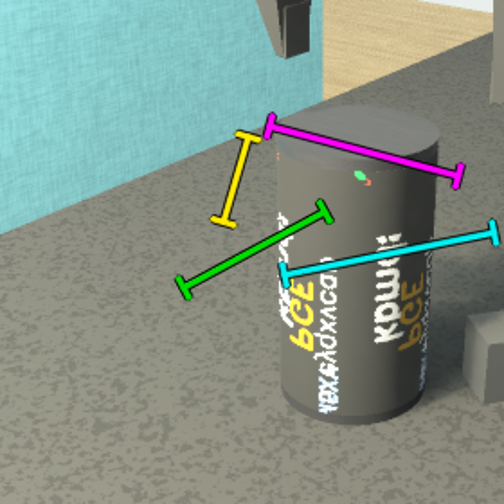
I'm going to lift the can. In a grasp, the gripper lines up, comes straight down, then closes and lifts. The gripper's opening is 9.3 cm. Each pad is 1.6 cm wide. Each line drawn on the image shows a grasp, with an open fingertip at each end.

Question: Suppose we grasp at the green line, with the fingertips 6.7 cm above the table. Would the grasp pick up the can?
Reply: No
